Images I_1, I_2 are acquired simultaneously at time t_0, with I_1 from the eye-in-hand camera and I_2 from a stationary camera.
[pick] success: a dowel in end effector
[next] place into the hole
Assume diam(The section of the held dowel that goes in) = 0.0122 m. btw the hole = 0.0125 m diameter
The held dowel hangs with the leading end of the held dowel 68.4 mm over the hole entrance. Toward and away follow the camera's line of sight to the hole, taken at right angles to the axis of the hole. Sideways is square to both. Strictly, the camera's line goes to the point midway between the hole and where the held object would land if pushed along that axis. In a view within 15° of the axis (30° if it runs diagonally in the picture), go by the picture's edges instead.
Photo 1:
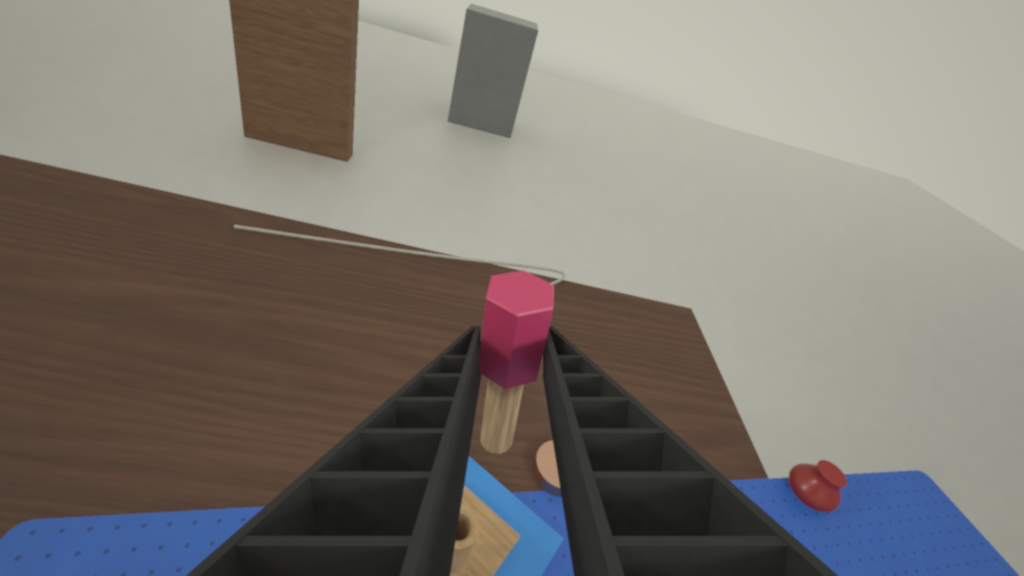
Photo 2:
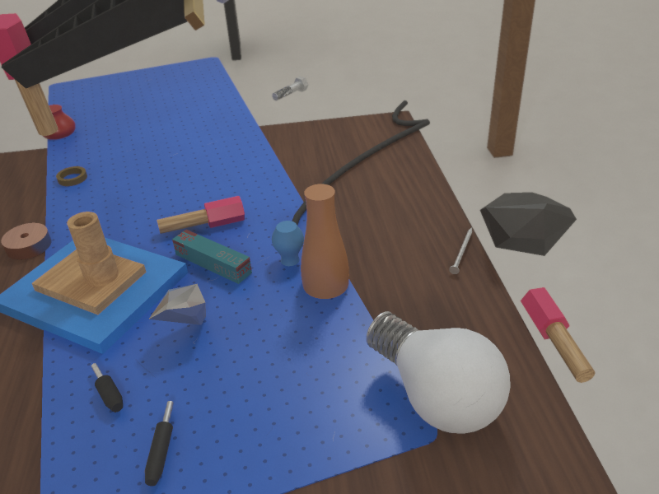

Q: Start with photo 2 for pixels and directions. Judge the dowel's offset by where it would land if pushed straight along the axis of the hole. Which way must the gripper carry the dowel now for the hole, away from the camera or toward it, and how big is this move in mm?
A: Toward the camera, 3 mm.
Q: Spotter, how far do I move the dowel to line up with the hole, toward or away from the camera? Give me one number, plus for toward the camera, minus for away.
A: +3 mm
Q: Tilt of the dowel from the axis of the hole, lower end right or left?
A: Right
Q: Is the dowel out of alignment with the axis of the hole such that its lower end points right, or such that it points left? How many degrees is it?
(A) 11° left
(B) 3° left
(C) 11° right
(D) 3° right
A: D
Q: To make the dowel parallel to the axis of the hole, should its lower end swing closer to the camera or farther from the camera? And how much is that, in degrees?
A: 7° closer
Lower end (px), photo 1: [496, 439]
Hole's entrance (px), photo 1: [458, 525]
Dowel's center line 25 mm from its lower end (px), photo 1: [503, 397]
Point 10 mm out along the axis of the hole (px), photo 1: [462, 515]
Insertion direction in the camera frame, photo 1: [-0.25, 0.76, 0.60]
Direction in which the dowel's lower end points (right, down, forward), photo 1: [-0.12, 0.79, 0.60]
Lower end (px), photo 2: [48, 130]
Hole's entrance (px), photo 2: [82, 220]
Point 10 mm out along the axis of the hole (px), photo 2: [78, 208]
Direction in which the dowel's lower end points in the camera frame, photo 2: [0.04, 0.71, 0.71]
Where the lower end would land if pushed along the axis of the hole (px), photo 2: [79, 218]
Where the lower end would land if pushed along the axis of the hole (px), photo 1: [463, 520]
